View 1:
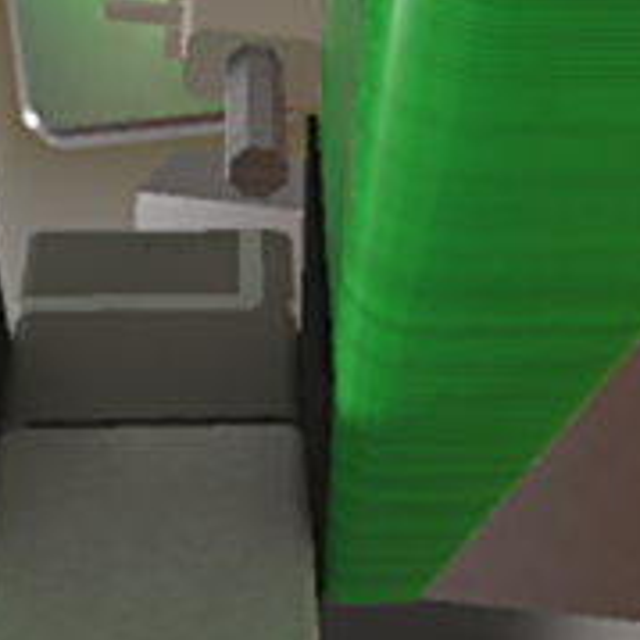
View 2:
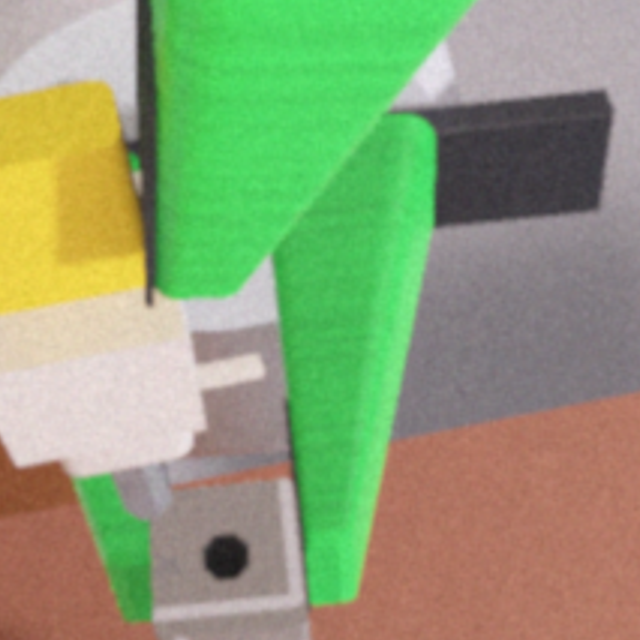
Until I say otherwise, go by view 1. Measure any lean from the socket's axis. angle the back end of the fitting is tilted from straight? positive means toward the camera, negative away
-2°
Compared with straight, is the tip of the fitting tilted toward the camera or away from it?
The tip is tilted 2° toward the camera.
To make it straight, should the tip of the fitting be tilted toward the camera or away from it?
The tip should be tilted 2° away from the camera.
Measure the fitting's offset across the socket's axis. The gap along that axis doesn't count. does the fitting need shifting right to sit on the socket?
no
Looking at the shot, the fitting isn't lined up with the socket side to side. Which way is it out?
Right
